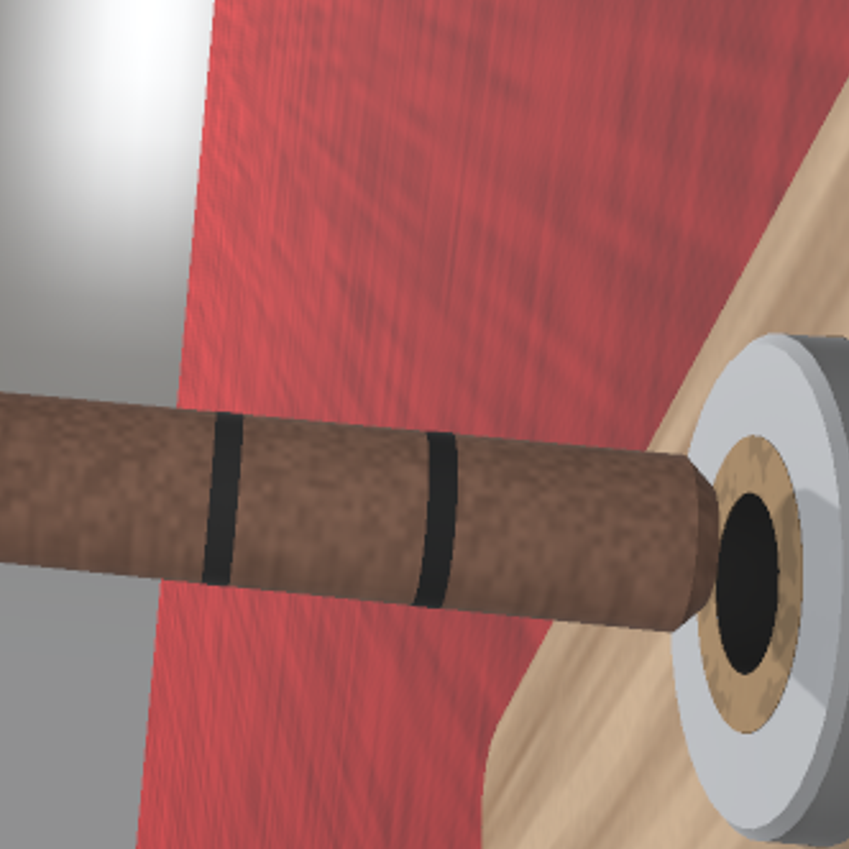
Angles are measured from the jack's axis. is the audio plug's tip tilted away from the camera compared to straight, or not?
no
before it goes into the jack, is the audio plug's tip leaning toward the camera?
yes
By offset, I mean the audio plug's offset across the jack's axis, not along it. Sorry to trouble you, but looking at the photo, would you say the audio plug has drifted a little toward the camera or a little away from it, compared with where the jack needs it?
toward
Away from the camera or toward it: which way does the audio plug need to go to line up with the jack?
away
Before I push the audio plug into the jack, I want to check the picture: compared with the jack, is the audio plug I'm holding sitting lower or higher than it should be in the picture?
higher
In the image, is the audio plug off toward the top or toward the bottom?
Top
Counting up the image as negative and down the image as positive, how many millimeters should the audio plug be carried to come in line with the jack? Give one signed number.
+1 mm
